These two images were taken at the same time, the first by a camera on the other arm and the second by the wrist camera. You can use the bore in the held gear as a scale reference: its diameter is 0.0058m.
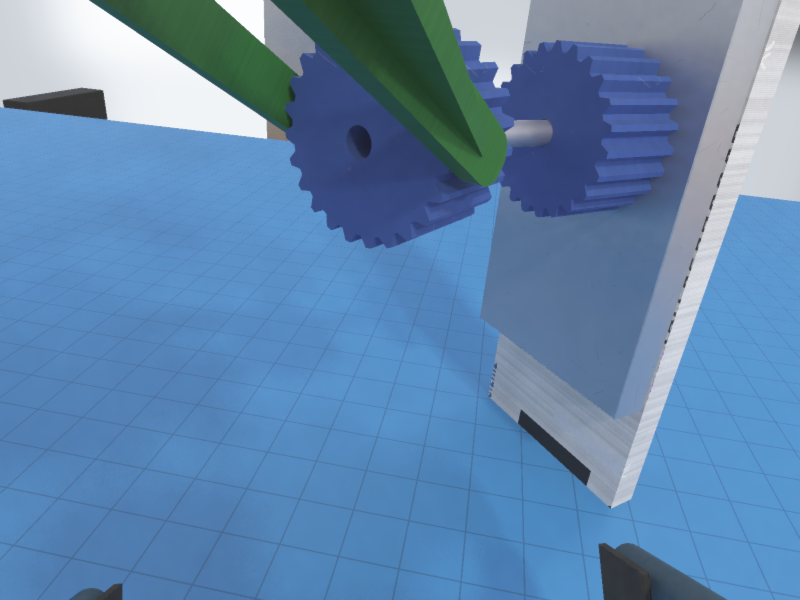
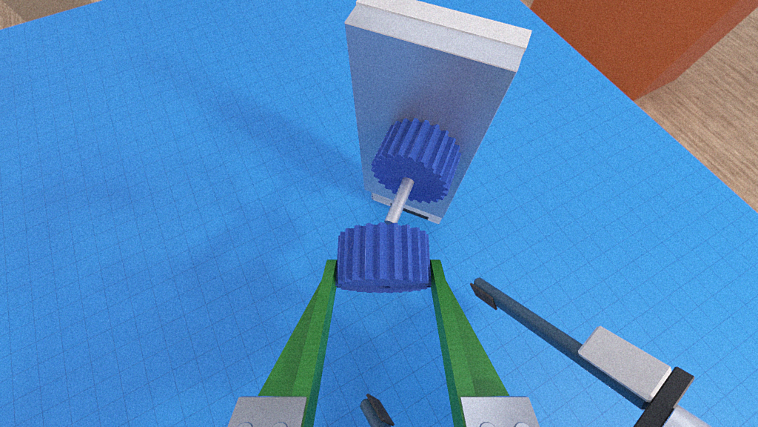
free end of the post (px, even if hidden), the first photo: (459, 135)
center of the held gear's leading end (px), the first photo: (428, 129)
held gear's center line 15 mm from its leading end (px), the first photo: (378, 138)
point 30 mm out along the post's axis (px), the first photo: (322, 139)
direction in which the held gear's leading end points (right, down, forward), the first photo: [0.62, -0.32, 0.71]
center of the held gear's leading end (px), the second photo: (383, 238)
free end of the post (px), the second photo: (390, 223)
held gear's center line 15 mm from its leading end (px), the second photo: (383, 273)
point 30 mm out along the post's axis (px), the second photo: (362, 288)
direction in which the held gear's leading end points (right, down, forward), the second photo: [0.00, -0.93, 0.37]
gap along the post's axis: 7.6 mm
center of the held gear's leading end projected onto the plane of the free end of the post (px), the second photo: (390, 222)
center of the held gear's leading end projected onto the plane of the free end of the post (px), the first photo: (460, 129)
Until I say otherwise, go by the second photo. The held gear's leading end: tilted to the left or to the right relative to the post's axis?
left
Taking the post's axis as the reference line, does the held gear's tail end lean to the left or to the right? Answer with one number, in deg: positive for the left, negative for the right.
-22
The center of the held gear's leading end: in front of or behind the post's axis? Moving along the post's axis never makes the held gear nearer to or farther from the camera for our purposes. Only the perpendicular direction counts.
in front
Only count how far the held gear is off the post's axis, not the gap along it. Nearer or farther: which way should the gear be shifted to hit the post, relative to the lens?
Farther
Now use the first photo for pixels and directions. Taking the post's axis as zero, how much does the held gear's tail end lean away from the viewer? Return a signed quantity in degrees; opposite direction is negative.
-22
